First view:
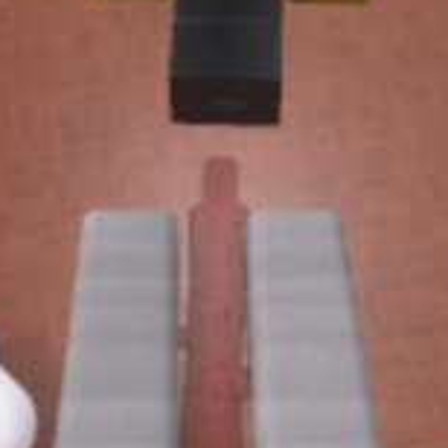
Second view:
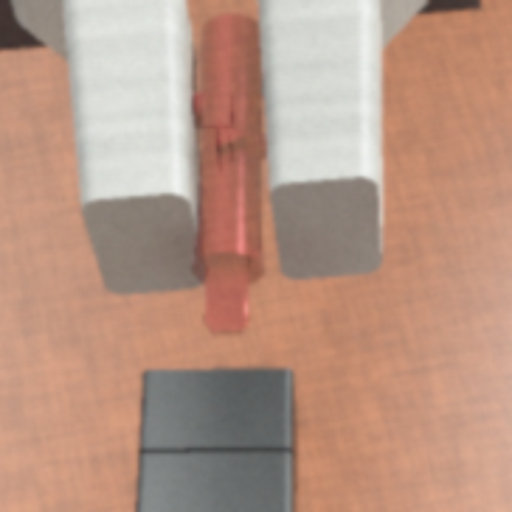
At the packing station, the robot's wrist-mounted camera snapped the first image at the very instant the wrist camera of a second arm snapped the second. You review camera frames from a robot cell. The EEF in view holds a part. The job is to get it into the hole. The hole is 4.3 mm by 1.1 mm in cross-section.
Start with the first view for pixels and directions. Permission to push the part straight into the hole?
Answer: Yes. It's lined up and straight, so slide it straight in.
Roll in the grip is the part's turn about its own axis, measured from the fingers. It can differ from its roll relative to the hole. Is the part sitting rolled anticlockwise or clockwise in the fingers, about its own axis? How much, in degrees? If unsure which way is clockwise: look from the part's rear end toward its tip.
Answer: anticlockwise, 2.2°
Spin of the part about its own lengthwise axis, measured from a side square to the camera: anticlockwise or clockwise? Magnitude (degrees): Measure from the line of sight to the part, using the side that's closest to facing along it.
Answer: Hard to tell from this view: somewhere between 28.0° clockwise and 6.0° anticlockwise. I'd look again from closer, or from another side.
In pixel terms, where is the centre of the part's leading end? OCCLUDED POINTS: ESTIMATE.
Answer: (221, 158)
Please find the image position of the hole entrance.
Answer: (225, 102)
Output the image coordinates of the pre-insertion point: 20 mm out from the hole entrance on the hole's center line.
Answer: (218, 269)
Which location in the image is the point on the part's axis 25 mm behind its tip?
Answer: (213, 386)
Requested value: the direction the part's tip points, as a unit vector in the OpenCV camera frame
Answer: [0.06, -0.79, 0.62]
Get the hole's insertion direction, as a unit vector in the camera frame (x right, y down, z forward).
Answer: [0.06, -0.79, 0.62]
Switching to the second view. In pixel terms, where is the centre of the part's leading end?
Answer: (226, 332)
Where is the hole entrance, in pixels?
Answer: (222, 400)
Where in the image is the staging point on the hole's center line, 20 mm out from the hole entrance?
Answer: (227, 209)
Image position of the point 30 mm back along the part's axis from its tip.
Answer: (232, 65)
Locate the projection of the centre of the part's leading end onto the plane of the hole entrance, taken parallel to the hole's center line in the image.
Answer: (224, 401)
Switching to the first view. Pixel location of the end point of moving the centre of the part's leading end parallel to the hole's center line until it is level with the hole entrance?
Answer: (223, 103)
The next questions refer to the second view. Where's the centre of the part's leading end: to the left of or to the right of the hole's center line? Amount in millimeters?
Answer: 0 mm
